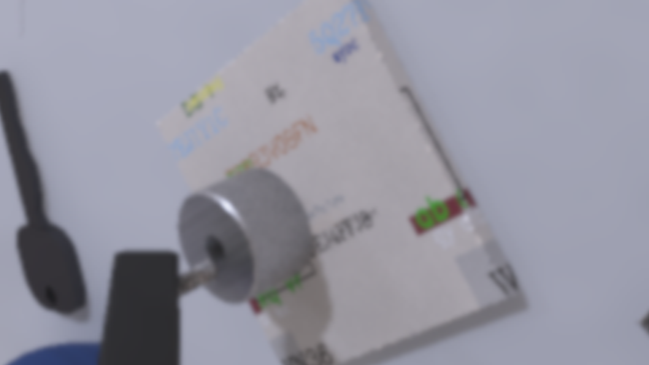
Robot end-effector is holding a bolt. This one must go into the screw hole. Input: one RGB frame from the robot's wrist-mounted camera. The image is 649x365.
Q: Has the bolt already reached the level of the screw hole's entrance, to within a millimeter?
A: Yes
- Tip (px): x=210, y=270
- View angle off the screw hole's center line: 56°

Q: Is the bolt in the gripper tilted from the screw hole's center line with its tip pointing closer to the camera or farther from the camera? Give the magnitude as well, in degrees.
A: Can't tell exactly from this view: probably between 14° closer and 15° farther. A closer look or another angle would help.
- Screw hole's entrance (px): x=215, y=249
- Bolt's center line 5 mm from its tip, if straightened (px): x=184, y=282
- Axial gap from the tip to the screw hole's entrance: 0.2 mm
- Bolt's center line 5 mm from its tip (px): x=185, y=282
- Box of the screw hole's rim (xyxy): [205, 235, 225, 263]
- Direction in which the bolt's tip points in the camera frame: [0.72, -0.34, 0.61]
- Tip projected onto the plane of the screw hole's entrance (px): x=211, y=269

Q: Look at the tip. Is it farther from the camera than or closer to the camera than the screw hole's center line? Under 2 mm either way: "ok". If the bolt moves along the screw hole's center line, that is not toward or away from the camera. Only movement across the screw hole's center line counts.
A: Farther

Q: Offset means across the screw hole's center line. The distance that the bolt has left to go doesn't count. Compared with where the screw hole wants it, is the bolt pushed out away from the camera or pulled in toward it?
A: Pushed out
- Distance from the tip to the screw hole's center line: 4.0 mm
